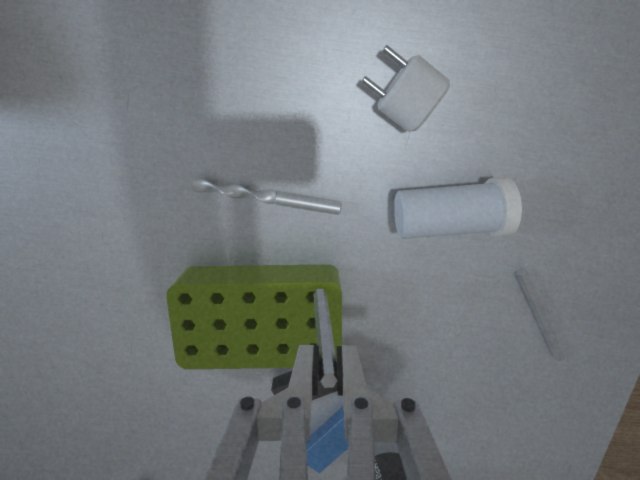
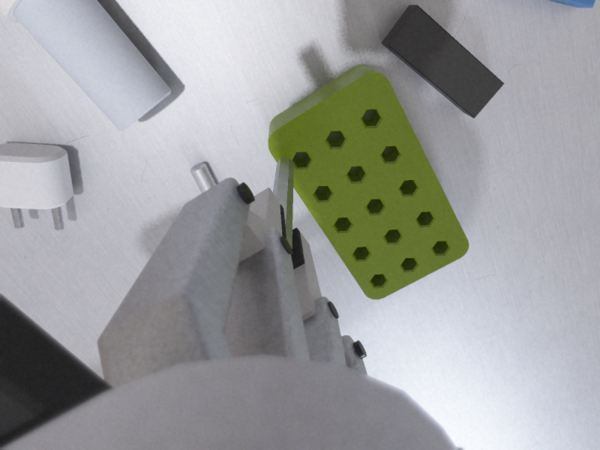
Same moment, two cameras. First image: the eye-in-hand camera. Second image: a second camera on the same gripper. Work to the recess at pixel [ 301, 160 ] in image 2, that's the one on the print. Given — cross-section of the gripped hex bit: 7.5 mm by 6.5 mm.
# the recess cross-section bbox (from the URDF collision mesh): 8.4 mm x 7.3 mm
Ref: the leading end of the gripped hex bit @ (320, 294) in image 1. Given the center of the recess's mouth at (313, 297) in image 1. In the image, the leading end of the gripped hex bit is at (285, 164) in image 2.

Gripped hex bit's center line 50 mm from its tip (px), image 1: (324, 341)
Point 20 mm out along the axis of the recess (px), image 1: (312, 314)
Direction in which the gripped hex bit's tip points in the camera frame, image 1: [-0.05, -0.26, 0.96]
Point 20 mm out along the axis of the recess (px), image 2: (303, 175)
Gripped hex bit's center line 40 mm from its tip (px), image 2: (282, 199)
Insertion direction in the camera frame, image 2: [-0.07, -0.44, 0.90]
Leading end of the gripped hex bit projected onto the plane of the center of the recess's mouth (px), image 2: (285, 159)
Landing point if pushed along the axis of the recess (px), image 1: (319, 288)

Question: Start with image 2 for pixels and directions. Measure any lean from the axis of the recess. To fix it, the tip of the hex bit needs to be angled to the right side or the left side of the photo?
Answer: It needs to be angled to the left side.

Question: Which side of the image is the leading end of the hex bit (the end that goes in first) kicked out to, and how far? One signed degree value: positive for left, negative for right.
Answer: -2°

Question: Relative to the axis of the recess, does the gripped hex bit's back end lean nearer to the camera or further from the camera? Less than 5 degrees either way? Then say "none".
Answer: none

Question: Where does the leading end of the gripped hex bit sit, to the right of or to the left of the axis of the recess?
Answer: Left
